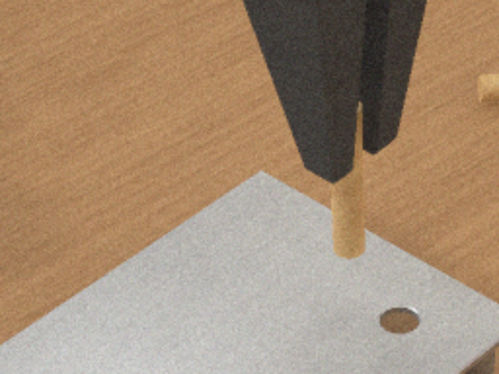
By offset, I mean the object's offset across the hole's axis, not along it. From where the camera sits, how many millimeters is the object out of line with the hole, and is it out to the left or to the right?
9 mm, to the left

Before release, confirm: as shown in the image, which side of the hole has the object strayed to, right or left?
Left

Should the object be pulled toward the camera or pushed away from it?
pulled

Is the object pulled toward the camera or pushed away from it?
pushed
